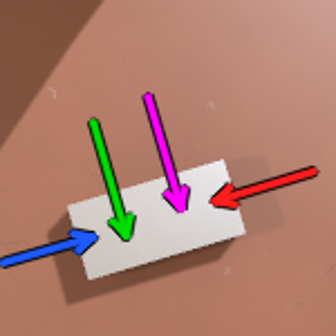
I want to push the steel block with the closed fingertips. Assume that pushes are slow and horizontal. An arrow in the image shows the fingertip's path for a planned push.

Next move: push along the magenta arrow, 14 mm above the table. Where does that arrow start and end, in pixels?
From (148, 96) to (181, 208)

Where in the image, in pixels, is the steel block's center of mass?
(156, 218)

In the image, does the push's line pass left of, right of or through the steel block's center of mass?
Right of it

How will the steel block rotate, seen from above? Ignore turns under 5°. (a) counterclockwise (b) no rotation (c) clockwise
c
